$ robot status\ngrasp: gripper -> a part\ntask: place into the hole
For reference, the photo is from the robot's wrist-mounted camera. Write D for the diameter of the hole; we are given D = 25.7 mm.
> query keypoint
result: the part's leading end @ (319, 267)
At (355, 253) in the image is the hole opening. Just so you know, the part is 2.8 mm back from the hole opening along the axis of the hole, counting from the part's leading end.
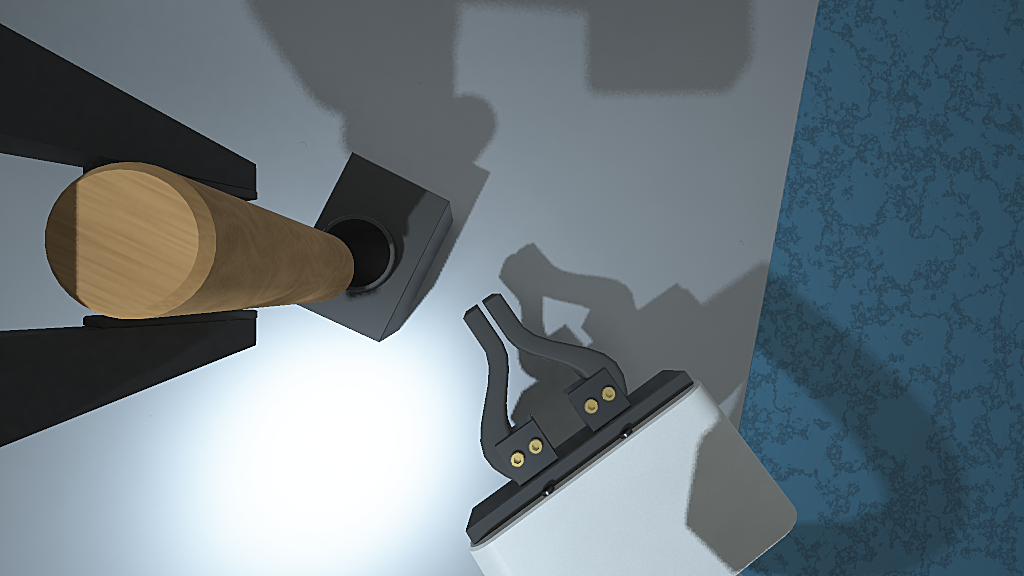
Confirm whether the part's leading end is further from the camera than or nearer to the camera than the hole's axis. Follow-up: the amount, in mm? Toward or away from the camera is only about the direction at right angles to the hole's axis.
Further, 10.4 mm
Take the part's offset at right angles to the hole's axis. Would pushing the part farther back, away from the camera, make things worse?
Yes
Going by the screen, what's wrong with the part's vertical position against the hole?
It's low
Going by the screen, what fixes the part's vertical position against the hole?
Bring it higher
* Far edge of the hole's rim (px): (320, 245)
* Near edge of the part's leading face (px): (349, 273)
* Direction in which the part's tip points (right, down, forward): [-0.11, 0.00, 0.99]
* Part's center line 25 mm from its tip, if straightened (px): (291, 263)
